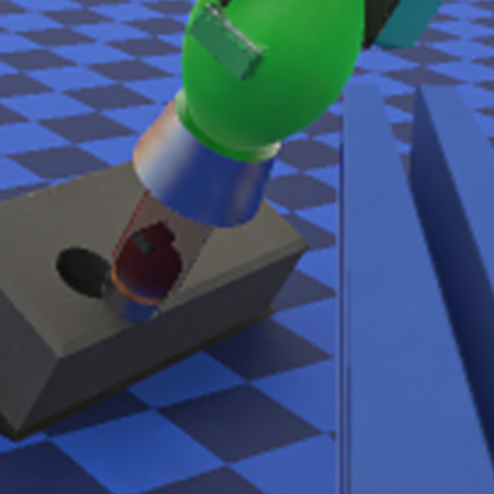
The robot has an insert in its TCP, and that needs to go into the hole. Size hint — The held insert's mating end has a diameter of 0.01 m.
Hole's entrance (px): (87, 272)
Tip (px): (129, 300)
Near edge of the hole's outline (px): (75, 291)
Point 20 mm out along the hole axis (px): (138, 183)
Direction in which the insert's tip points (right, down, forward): [-0.40, 0.80, 0.44]
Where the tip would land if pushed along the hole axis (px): (127, 303)
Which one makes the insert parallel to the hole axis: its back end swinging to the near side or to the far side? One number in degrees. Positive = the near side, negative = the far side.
-1
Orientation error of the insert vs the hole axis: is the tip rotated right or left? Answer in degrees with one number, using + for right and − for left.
+2
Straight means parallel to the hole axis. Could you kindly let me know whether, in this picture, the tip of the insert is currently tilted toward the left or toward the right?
The tip is tilted toward the right.
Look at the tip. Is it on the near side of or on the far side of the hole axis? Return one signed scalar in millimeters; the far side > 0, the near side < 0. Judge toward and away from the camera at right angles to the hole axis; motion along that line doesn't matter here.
-1
